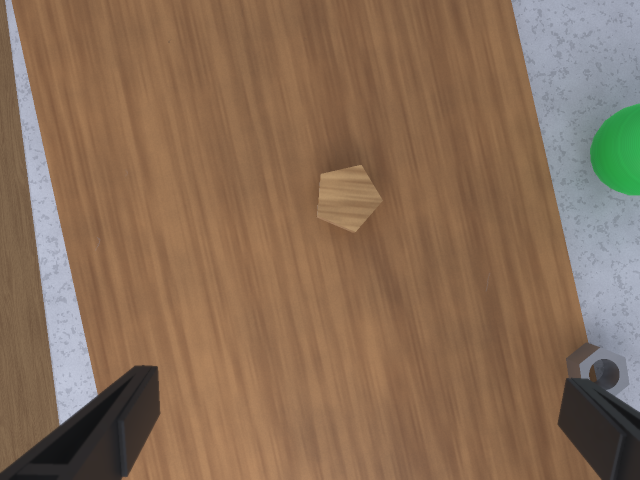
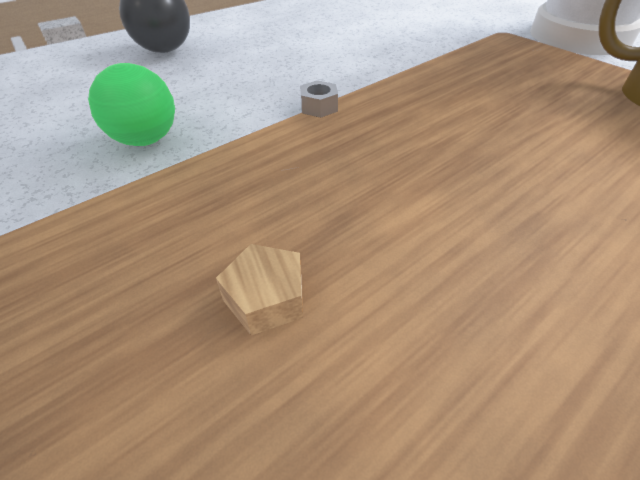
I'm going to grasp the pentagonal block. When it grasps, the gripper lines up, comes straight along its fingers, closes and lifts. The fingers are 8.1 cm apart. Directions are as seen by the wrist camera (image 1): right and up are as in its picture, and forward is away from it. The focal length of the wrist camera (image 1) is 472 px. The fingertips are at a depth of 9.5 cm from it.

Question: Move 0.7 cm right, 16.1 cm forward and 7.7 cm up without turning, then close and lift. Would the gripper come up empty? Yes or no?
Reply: Yes

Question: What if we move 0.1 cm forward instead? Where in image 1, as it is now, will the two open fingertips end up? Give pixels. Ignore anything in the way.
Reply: (161, 388) and (558, 399)

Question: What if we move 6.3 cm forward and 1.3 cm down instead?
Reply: (223, 367) and (465, 374)

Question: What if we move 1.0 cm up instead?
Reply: (159, 342) and (561, 354)
